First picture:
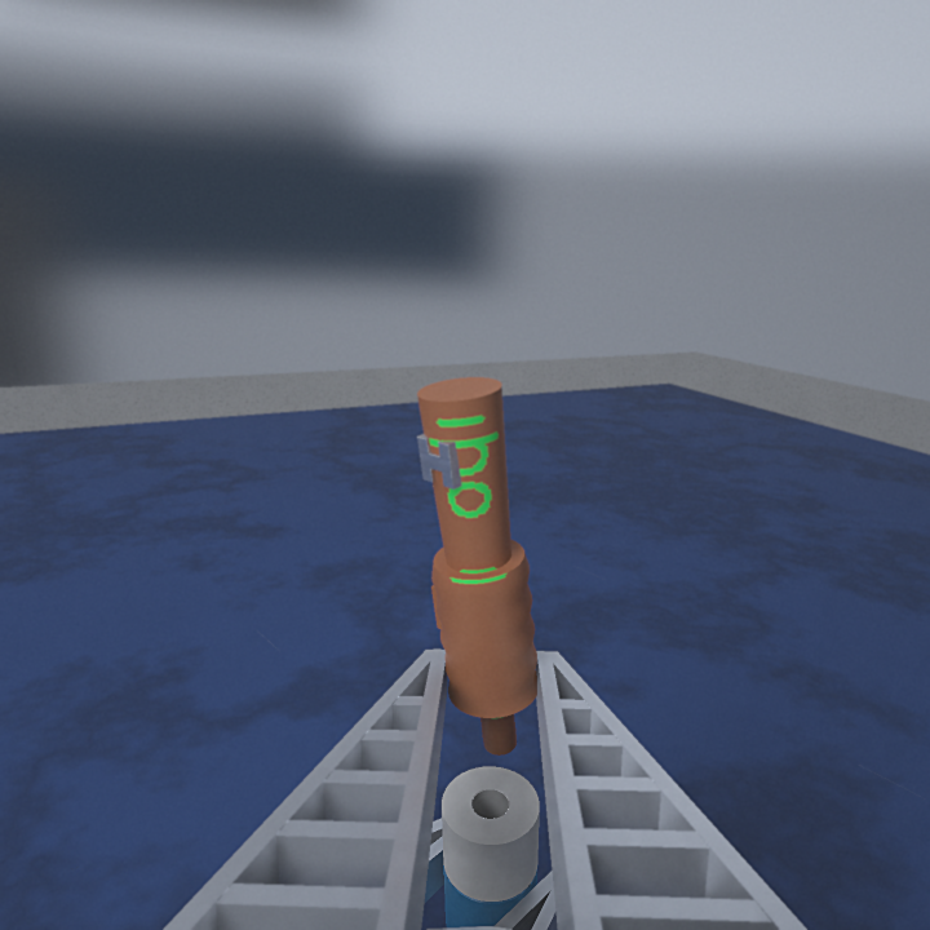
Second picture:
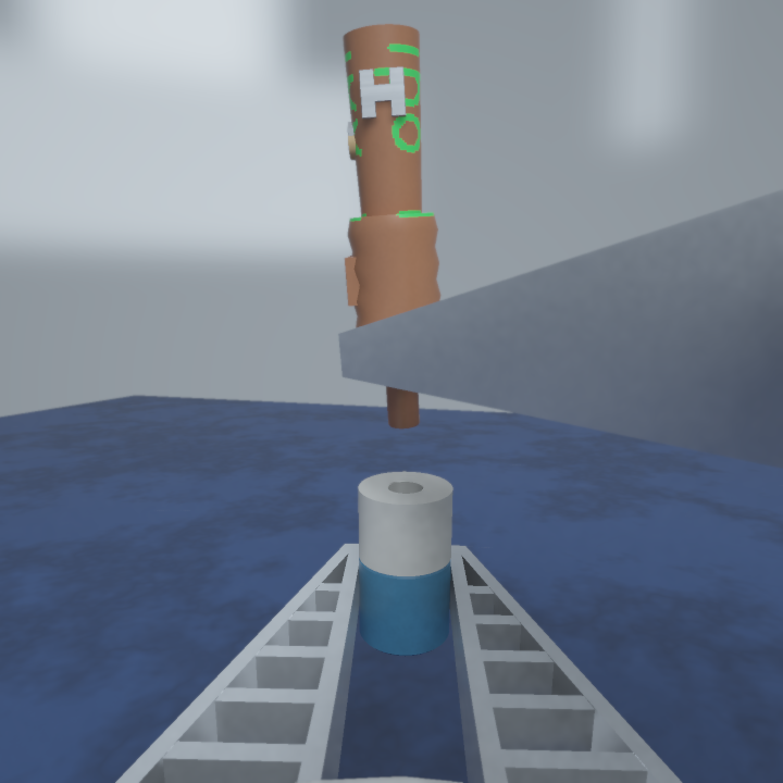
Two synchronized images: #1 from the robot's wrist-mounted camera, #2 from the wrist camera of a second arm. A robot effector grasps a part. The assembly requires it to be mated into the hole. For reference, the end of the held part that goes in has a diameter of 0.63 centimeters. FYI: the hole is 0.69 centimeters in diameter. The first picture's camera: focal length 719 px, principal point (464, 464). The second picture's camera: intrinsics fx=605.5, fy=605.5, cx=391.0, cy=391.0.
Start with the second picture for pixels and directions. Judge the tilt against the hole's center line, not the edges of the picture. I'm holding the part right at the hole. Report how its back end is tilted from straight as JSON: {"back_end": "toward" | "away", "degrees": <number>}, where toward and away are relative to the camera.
{"back_end": "toward", "degrees": 4}
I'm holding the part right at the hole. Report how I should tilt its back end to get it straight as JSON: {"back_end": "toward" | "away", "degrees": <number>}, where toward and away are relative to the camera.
{"back_end": "away", "degrees": 4}
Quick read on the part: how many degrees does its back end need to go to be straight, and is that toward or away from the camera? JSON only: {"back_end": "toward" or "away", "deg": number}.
{"back_end": "away", "deg": 4}
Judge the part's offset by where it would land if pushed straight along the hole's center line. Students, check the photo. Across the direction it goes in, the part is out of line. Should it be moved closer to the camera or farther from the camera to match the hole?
Closer
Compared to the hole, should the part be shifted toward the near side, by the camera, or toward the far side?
Toward the near side, 3.2 mm.
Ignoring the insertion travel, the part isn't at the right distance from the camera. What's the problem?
It's too far from the camera.
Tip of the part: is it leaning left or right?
Right.
